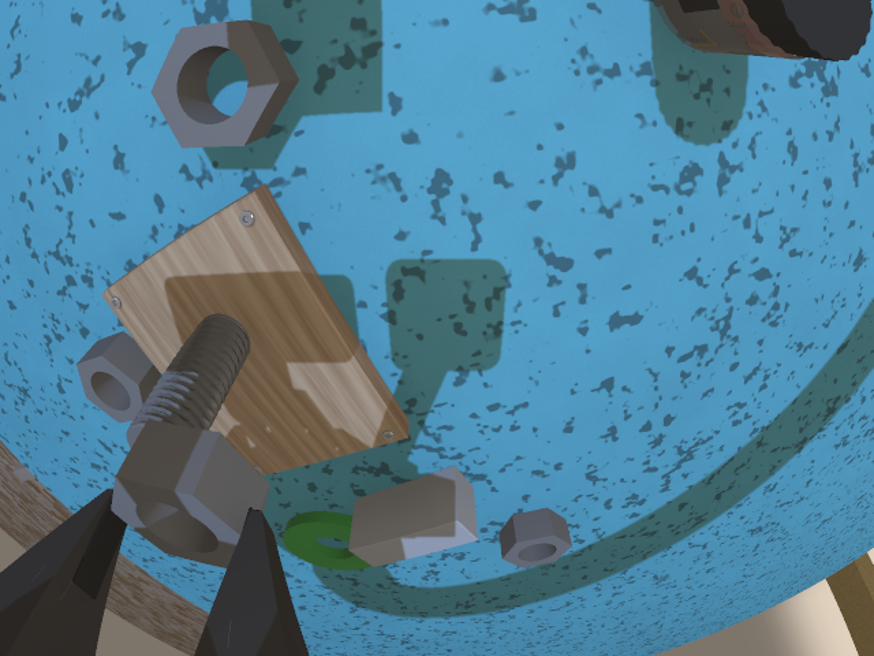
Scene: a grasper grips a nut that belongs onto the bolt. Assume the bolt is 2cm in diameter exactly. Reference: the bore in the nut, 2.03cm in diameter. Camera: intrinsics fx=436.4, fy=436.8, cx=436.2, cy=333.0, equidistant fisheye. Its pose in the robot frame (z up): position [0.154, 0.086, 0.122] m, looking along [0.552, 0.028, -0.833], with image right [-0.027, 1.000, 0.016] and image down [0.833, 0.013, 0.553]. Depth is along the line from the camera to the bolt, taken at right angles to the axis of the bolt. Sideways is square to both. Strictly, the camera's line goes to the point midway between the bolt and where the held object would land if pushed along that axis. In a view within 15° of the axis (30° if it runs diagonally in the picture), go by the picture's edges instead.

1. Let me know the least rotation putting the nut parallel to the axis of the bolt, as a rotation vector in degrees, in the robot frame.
[0, 0, 0]

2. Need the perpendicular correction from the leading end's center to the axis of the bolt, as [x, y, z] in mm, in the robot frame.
[-2.6, -12.6, 0.0]

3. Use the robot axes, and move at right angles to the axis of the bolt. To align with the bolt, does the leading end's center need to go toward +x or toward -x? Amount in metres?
0.0026 m -x
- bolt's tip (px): (157, 452)
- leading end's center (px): (200, 471)
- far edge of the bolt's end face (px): (151, 468)
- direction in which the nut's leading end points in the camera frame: [-0.02, -0.55, 0.83]
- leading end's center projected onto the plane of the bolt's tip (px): (202, 465)
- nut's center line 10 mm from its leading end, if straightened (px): (186, 503)
